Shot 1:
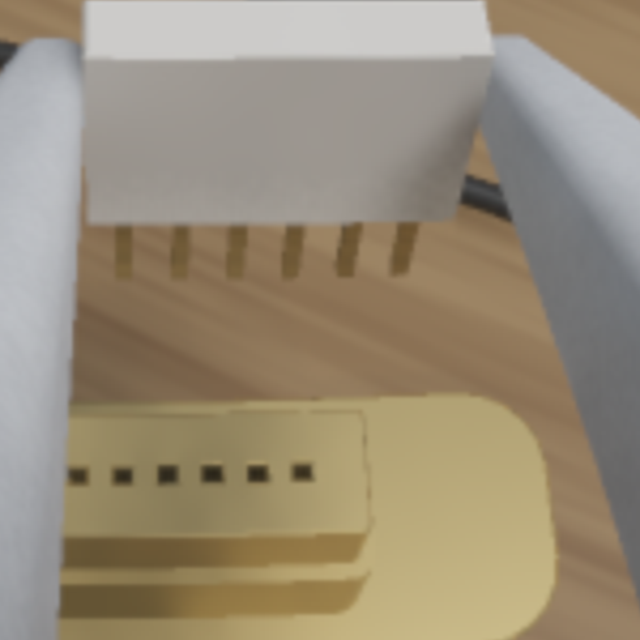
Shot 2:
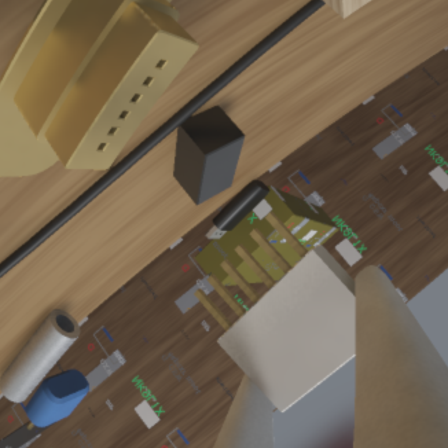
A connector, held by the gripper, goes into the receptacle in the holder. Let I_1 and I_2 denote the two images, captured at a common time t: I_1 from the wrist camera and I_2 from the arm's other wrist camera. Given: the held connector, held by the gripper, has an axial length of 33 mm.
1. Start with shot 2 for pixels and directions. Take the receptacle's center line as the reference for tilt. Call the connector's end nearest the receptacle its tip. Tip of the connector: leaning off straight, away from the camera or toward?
Toward

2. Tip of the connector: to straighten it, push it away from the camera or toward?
Away

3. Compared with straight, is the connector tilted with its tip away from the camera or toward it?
It's tilted with its tip toward the camera.

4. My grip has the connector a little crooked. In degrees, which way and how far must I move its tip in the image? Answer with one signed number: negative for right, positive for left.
-3°

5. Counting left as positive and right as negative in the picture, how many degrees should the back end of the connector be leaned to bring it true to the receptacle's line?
3°

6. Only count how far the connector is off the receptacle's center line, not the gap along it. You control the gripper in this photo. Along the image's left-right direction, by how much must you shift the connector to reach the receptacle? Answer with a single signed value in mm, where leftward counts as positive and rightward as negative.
-2.9 mm

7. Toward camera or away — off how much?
6.4 mm away from the camera.

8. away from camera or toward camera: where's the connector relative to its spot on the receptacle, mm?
away from camera, 6.4 mm
